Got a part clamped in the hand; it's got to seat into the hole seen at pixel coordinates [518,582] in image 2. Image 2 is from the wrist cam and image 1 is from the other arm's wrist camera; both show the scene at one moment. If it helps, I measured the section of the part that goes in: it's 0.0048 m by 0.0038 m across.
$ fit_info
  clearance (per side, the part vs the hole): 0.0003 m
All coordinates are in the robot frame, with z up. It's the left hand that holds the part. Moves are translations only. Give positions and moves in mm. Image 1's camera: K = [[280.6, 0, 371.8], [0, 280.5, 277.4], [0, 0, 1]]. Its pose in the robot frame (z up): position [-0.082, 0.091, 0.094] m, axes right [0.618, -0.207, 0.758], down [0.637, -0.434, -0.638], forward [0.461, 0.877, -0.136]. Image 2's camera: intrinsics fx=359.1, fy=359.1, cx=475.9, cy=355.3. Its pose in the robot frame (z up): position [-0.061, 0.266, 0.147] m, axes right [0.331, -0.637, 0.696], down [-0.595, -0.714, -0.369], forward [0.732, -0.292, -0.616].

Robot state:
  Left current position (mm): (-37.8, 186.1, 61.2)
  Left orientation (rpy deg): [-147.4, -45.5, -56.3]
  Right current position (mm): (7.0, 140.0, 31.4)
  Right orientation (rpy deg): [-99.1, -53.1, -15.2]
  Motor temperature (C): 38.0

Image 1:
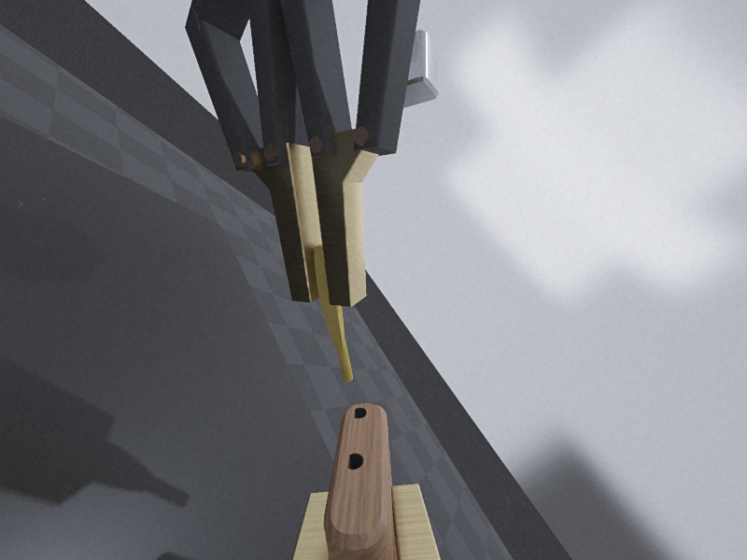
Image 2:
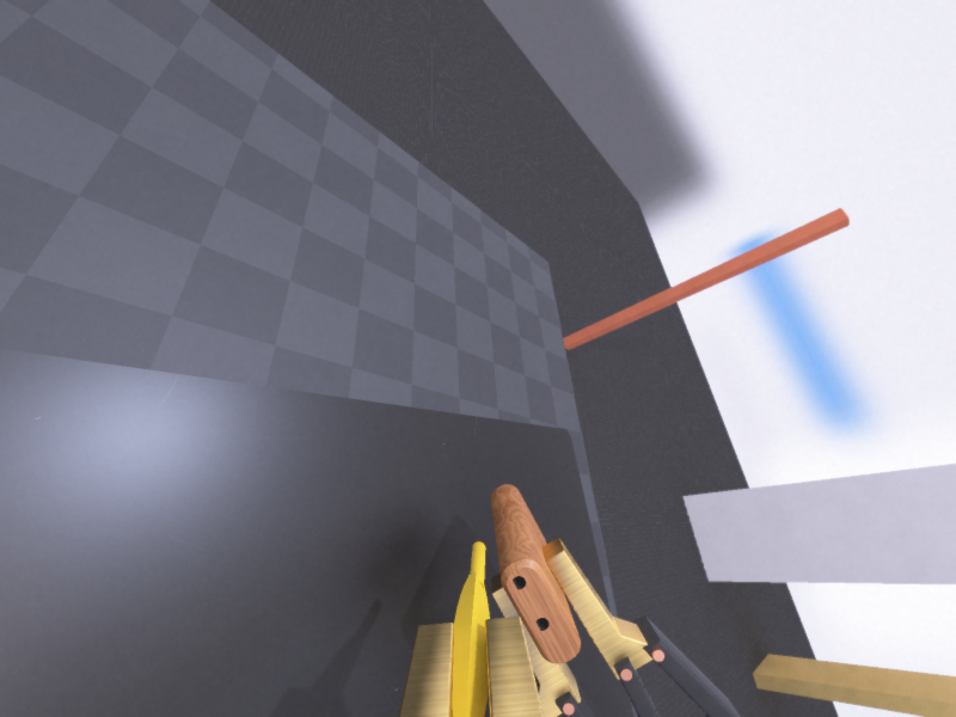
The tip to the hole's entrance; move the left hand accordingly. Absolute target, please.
(-39.8, 166.1, 64.9)
